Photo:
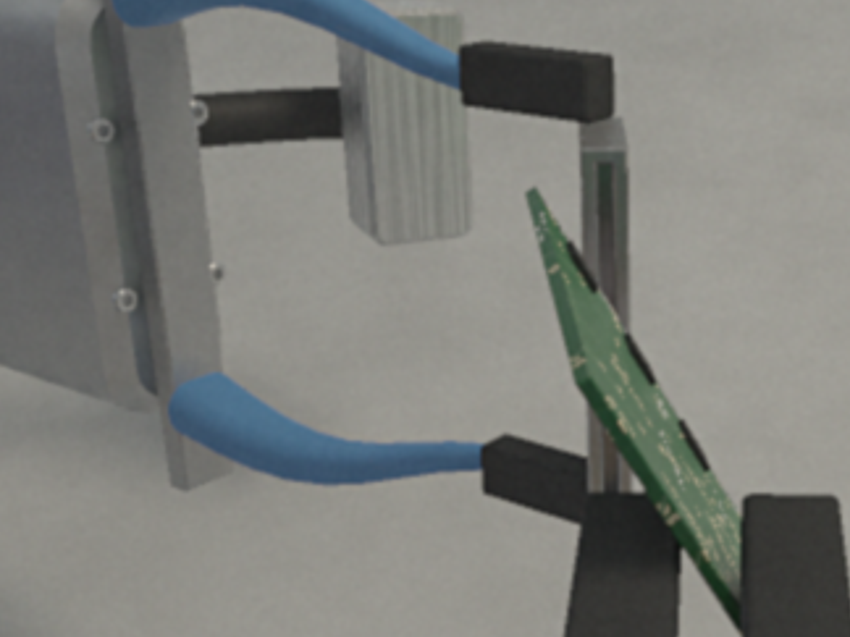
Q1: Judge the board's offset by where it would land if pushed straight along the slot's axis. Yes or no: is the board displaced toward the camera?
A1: Yes
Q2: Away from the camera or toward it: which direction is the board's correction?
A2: Away from the camera.
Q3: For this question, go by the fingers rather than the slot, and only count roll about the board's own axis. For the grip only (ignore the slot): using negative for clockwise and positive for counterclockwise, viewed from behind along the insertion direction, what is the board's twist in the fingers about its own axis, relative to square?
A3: 29°
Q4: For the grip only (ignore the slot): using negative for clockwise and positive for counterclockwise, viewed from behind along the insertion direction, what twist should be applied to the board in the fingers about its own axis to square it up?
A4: -29°
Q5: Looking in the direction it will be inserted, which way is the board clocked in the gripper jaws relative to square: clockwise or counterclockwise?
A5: Counterclockwise
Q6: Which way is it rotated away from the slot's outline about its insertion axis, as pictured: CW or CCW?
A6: CCW
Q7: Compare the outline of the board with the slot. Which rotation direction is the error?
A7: Counterclockwise
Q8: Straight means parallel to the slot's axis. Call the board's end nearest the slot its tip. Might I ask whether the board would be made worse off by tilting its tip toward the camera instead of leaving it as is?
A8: Yes
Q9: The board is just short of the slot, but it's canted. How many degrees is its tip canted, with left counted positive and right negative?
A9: +5°
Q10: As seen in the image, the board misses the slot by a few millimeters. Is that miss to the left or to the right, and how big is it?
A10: To the right, 4 mm
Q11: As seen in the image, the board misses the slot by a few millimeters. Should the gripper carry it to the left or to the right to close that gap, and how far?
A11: To the left, 4 mm
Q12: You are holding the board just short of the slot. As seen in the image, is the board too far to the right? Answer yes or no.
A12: Yes
